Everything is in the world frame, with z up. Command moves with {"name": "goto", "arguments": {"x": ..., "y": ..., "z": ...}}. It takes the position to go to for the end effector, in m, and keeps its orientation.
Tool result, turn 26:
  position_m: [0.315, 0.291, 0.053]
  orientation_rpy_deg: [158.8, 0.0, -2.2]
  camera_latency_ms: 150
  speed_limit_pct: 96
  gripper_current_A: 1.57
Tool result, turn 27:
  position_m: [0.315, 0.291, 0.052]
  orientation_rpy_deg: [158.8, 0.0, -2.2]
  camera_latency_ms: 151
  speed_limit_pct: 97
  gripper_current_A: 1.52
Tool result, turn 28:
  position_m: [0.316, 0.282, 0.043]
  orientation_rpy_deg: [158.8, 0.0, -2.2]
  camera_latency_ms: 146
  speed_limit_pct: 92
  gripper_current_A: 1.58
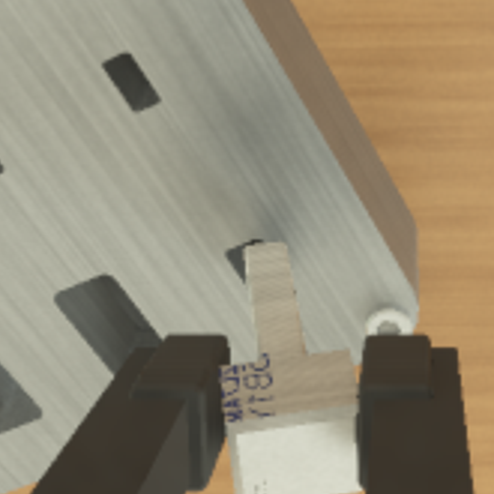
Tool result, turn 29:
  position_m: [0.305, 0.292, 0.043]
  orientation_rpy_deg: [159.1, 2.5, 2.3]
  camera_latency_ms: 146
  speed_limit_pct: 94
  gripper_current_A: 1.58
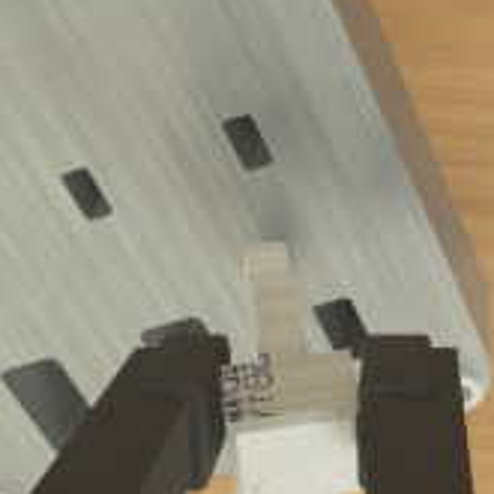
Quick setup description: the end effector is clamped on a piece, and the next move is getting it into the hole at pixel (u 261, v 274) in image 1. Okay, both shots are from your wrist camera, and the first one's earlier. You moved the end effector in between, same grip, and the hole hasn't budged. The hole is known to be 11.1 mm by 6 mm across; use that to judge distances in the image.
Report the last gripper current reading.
1.58 A

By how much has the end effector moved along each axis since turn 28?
[-0.011, 0.010, 0.000]

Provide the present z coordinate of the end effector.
0.043
